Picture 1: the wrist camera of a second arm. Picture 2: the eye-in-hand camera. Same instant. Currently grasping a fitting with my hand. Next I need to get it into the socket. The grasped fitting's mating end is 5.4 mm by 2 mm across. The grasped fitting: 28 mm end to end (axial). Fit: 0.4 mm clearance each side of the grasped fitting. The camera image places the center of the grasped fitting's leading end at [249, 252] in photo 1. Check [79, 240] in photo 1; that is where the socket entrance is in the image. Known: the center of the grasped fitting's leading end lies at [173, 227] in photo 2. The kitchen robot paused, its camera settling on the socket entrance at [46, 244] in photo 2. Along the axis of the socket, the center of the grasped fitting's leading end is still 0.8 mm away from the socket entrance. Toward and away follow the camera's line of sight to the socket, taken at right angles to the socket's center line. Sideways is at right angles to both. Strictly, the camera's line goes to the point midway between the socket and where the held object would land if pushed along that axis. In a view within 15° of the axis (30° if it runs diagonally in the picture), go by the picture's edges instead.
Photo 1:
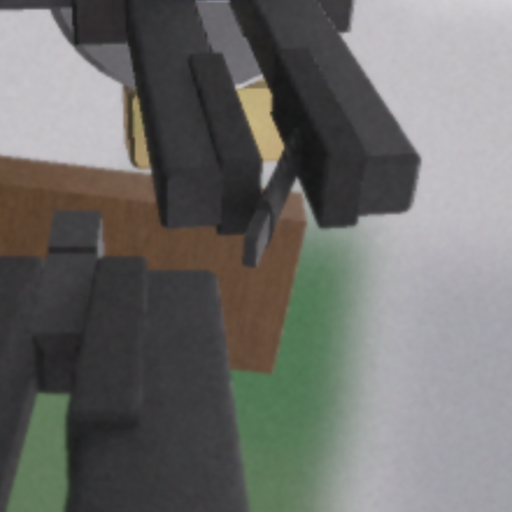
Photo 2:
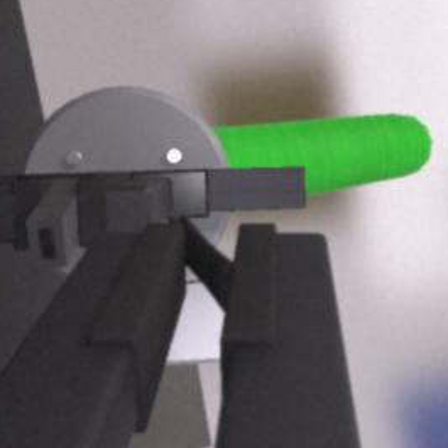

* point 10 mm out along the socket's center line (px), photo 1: [85, 197]
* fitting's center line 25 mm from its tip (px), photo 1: [290, 161]
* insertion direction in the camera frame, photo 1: [0.00, 0.56, -0.83]
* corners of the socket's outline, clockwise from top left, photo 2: [37, 228], [53, 228], [56, 259], [40, 259]
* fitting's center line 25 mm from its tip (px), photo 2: [222, 281]
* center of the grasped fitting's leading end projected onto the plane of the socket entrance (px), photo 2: [173, 225]
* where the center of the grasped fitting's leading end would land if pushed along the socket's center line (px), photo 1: [250, 255]

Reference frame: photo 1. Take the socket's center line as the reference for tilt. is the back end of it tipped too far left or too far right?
right

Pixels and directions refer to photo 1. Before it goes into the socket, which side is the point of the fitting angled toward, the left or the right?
It's angled toward the left.

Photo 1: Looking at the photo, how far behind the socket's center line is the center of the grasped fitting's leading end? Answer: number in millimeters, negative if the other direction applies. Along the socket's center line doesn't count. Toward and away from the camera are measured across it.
3

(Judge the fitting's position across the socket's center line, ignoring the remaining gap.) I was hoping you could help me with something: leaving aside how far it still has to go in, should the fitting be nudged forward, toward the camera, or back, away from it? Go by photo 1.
forward

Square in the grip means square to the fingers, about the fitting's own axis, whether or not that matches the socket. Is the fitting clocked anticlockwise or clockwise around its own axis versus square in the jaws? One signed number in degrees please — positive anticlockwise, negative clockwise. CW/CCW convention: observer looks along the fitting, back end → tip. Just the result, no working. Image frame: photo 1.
0

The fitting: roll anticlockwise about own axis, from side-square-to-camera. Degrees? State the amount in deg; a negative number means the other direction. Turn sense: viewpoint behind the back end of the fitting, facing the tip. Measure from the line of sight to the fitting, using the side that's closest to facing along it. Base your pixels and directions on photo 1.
-16
